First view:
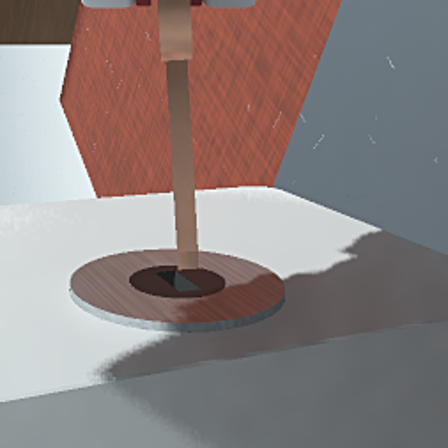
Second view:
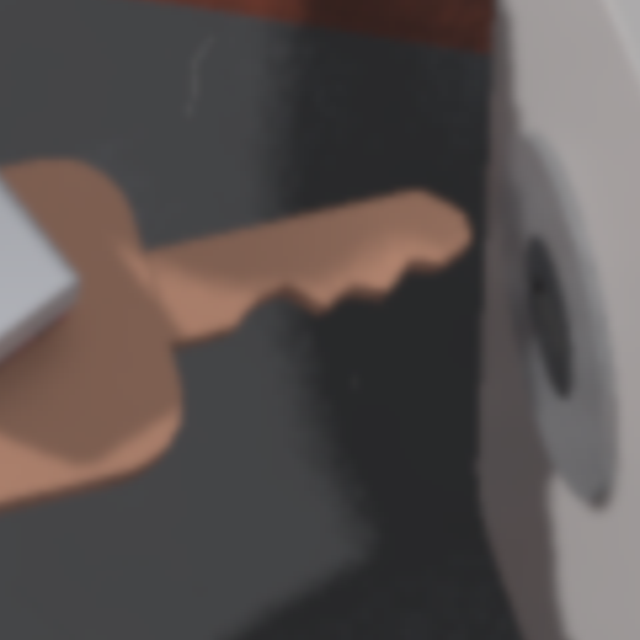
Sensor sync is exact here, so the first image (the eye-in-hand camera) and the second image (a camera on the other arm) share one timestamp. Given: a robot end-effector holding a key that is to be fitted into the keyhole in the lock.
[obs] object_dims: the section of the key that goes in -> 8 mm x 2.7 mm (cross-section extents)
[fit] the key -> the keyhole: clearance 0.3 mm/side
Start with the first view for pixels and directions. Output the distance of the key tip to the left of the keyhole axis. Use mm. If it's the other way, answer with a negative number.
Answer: -1

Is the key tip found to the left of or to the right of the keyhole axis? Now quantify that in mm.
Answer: 1 mm right

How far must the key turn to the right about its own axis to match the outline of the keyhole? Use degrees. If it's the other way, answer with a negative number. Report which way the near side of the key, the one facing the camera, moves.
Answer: 25

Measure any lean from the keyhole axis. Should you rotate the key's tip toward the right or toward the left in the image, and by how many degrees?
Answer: Toward the left, 5°

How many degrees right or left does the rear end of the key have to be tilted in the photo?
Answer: 5° right.

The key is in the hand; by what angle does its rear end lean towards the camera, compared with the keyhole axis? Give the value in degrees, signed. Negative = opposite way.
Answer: -4

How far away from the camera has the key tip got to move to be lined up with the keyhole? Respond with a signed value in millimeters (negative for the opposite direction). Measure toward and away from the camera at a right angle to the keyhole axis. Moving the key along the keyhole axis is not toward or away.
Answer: 9

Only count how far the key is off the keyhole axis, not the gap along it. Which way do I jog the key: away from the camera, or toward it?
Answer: away
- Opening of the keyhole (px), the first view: [177, 281]
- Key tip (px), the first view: [188, 266]
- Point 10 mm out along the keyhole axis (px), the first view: [179, 213]
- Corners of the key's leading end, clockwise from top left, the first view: [178, 265], [198, 263], [198, 268], [178, 269]
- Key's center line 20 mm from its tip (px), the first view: [179, 116]
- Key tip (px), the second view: [463, 232]
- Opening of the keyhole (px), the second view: [549, 317]
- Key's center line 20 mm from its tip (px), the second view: [237, 284]
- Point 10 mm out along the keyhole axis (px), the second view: [433, 339]
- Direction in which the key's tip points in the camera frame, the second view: [0.92, -0.17, 0.36]
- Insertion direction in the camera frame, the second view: [0.95, -0.15, 0.26]
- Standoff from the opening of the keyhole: 5 mm
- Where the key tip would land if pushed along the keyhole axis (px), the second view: [522, 221]
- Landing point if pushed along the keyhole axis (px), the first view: [187, 304]
